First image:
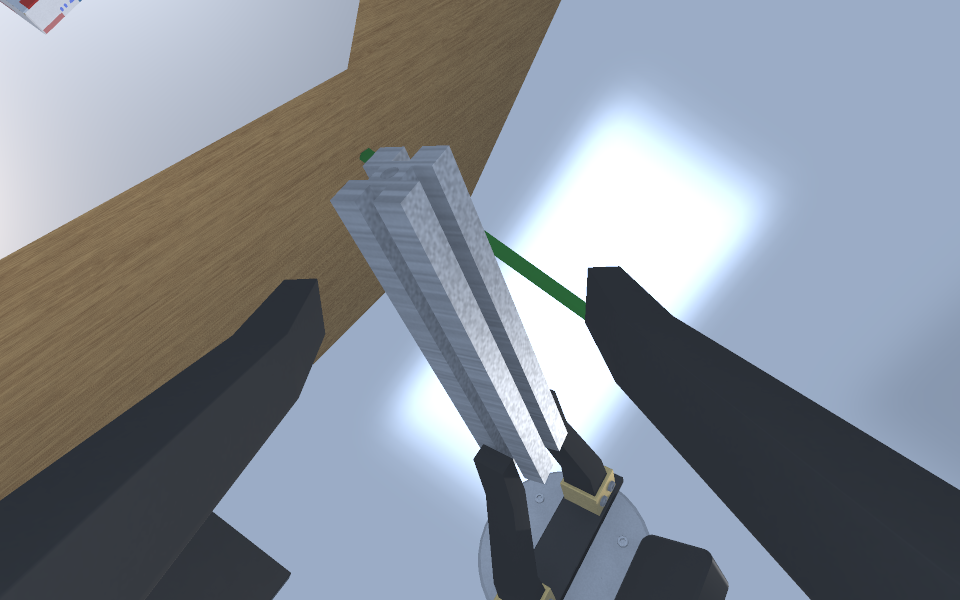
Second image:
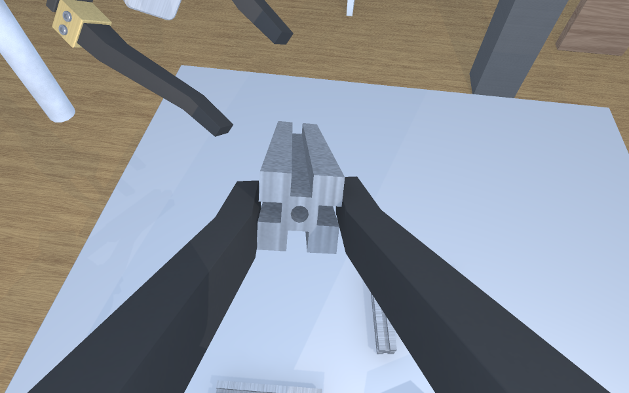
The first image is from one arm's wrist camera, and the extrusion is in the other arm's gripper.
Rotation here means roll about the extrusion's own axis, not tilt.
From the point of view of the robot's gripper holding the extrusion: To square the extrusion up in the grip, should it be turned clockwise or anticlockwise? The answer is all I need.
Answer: anticlockwise

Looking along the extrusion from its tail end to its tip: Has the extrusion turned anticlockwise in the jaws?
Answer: no

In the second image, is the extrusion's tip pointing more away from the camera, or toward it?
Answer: away

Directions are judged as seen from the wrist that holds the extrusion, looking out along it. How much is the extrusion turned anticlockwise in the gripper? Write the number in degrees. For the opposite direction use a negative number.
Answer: -7
